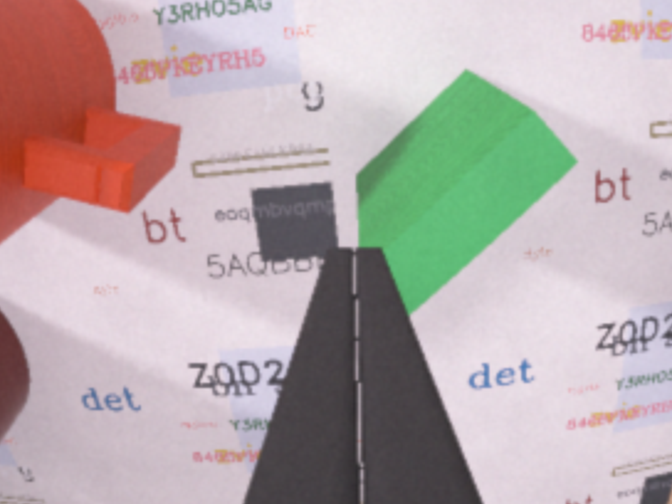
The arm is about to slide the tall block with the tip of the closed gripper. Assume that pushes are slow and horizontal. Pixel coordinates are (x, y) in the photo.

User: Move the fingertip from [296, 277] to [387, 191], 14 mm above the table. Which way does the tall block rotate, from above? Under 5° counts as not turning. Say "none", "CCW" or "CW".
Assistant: none
